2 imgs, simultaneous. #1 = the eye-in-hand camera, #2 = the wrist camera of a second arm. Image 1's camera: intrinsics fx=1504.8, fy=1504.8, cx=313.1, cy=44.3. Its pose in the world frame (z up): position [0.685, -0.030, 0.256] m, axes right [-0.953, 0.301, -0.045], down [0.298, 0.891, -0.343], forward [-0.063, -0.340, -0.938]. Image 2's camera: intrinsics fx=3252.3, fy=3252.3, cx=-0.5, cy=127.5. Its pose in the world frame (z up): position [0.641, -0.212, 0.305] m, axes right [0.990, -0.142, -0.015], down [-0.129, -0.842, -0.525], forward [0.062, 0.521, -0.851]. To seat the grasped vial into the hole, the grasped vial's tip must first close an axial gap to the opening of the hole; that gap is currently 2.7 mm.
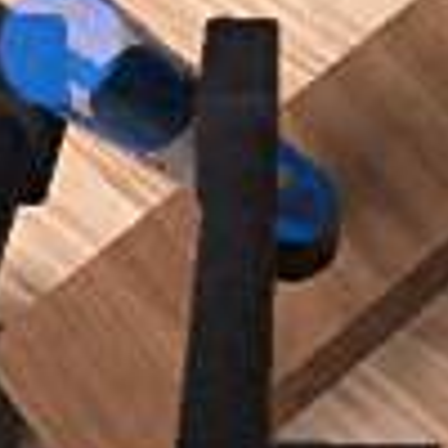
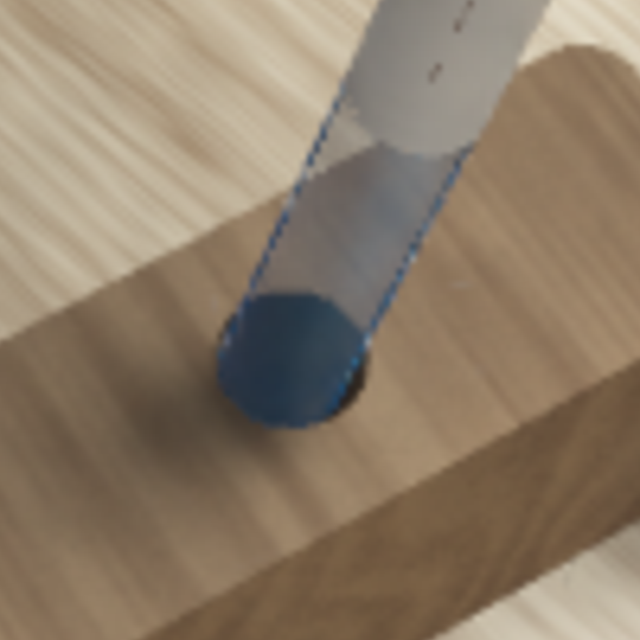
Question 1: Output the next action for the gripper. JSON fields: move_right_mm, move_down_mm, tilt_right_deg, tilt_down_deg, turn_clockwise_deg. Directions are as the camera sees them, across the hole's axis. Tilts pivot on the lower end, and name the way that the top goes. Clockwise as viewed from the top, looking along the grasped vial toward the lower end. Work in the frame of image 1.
{"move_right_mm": -1.1, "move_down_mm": 3.7, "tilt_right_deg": 10, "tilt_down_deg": -5, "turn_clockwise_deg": 0}
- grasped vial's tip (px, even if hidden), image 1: (298, 204)
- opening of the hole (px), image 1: (292, 233)
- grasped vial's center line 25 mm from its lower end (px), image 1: (253, 172)
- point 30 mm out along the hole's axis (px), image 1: (278, 180)
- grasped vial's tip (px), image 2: (276, 379)
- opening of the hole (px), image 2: (291, 357)
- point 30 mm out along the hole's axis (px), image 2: (314, 188)
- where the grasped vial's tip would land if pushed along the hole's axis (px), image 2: (274, 392)
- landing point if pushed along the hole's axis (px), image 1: (299, 208)

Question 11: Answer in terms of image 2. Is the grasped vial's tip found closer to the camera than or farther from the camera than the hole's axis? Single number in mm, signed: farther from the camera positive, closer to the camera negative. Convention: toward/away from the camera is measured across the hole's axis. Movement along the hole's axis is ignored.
-3.7

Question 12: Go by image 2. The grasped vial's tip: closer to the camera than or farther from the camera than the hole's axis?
closer
